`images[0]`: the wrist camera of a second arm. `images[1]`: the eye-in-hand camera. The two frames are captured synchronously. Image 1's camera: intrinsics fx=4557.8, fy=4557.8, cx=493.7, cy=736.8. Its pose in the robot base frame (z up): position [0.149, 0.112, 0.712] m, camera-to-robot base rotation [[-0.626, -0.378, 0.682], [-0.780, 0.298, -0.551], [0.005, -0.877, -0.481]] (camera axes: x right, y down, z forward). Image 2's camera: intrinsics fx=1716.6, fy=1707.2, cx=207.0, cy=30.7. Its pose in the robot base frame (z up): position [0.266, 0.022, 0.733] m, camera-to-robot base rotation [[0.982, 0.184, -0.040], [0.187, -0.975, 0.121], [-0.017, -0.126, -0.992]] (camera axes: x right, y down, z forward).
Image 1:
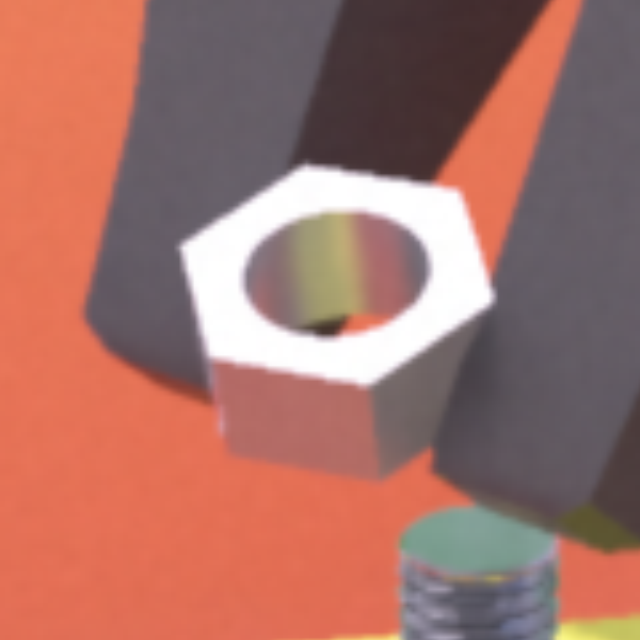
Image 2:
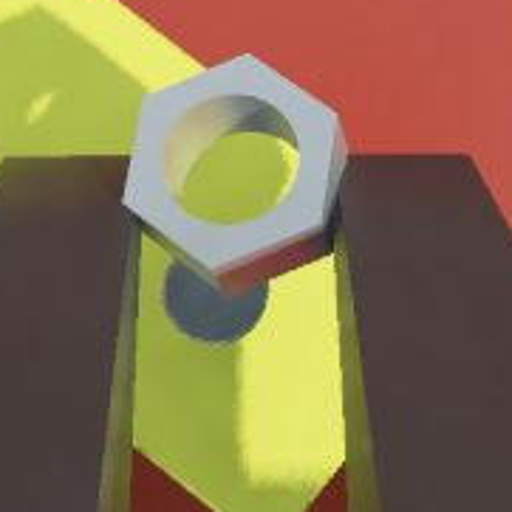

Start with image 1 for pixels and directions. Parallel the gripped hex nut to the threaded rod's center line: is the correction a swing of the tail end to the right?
Yes
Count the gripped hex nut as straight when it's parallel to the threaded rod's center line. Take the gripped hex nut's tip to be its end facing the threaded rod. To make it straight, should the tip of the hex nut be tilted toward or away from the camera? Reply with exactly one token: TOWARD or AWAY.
TOWARD
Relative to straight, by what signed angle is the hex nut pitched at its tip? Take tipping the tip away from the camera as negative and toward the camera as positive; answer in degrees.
-20°
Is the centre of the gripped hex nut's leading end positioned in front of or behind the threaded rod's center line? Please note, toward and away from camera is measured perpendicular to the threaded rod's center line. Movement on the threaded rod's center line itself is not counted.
In front
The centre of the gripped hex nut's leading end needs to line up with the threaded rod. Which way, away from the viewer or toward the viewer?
Away
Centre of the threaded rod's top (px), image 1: (479,537)
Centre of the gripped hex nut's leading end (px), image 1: (349,380)
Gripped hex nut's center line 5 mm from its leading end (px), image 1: (336,275)
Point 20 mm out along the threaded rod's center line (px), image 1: (481,11)
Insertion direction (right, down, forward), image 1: [-0.01, 0.88, 0.48]
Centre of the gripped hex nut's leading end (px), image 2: (246,193)
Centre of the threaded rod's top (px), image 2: (215,290)
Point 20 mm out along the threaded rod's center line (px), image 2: (209,302)
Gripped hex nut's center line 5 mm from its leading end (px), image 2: (230,159)
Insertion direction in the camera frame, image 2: [0.02, 0.13, 0.99]
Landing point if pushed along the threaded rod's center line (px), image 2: (246,198)
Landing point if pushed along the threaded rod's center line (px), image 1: (352,571)
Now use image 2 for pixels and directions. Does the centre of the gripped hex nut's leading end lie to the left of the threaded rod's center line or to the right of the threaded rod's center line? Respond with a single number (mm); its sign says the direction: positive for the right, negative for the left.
+1.7
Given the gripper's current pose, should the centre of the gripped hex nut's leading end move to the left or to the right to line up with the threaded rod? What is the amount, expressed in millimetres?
1.7 mm left
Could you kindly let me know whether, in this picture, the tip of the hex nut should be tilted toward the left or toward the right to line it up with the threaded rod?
The tip should be tilted toward the left.
